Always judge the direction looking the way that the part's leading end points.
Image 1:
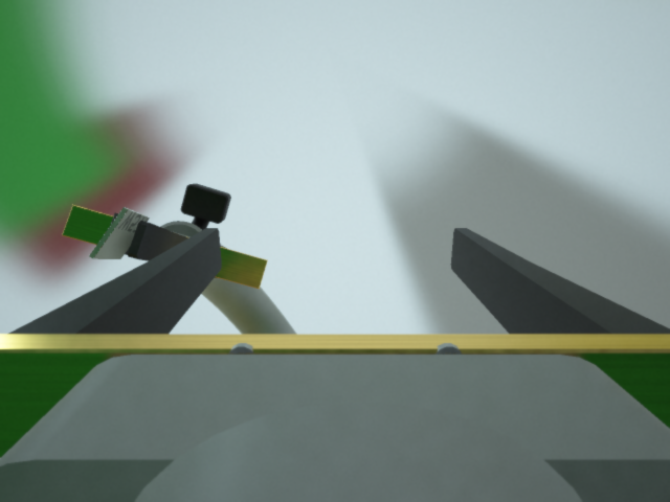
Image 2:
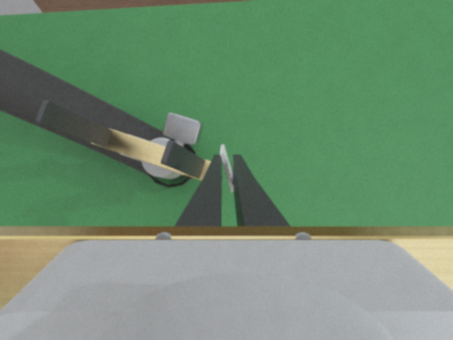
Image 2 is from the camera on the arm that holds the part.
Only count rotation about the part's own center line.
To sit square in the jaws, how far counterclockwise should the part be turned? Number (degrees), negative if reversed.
-16.0
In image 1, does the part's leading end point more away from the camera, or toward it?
toward
